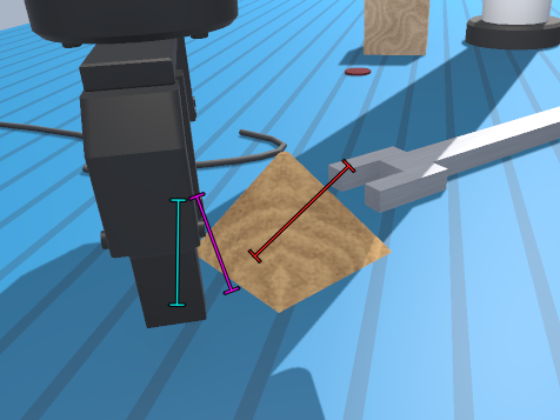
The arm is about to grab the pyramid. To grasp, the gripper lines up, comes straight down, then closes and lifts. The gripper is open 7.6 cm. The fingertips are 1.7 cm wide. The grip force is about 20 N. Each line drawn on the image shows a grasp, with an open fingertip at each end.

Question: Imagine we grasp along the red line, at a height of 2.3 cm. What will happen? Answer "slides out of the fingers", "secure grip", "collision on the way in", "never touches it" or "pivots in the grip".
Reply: slides out of the fingers
